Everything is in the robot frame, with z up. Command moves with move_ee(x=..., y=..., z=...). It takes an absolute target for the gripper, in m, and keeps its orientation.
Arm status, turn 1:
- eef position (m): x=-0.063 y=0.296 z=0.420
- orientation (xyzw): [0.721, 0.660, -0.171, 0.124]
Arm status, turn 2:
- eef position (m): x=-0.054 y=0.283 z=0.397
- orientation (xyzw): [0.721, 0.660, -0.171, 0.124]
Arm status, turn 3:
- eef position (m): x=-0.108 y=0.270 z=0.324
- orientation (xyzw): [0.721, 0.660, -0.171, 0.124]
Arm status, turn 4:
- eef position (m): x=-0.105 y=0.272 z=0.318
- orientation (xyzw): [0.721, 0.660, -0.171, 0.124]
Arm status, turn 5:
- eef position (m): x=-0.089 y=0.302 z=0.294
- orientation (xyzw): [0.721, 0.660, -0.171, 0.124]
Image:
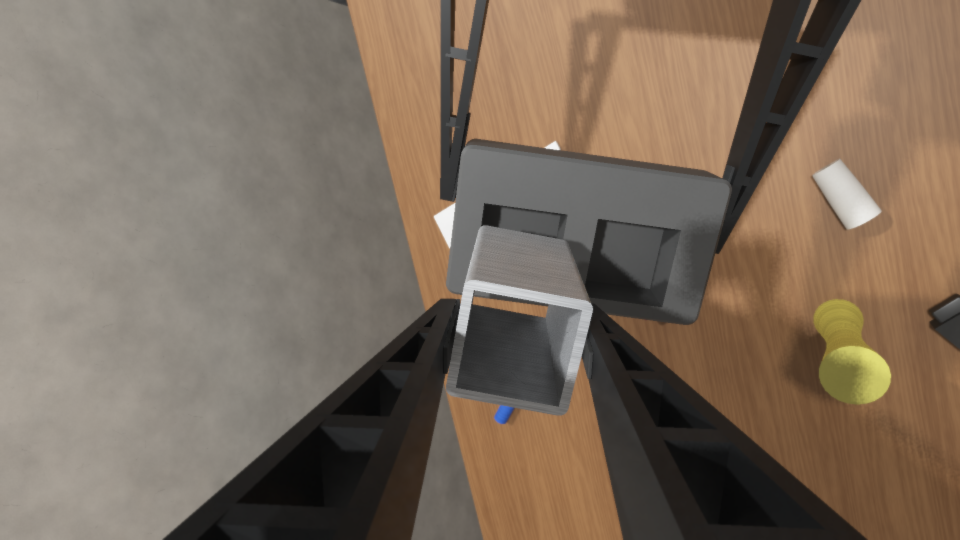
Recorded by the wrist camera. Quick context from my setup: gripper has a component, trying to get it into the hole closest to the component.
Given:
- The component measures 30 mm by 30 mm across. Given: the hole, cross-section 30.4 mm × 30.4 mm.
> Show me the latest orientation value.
[0.721, 0.660, -0.171, 0.124]

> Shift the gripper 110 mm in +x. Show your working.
Now at x=-0.089 y=0.302 z=0.294
Move by x=0.110 y=0.000 z=0.000
x: -0.089 + 0.110 = 0.021
y: 0.302 + 0.000 = 0.302
z: 0.294 + 0.000 = 0.294
=> move_ee(x=0.021, y=0.302, z=0.294)
